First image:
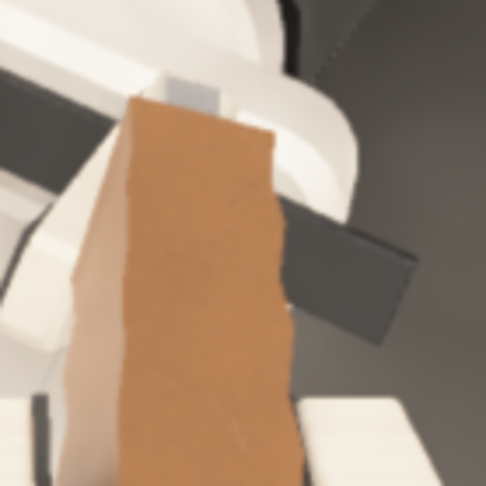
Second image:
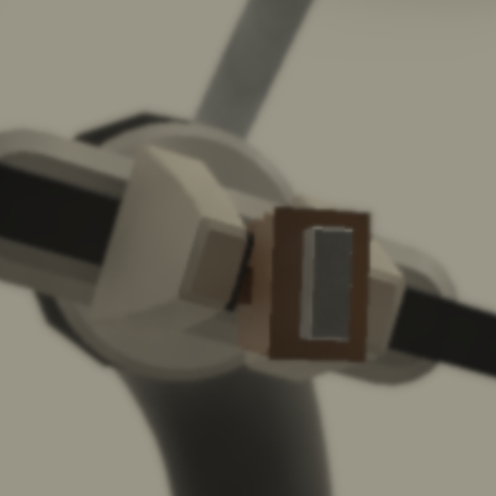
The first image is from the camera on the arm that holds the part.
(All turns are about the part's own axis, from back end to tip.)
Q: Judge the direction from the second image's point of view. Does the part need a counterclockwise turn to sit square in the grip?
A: No
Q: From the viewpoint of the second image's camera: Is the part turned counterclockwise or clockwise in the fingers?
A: Counterclockwise
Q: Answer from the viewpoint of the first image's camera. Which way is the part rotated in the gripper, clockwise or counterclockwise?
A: Clockwise
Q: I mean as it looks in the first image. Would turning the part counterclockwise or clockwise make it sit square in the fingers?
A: Counterclockwise
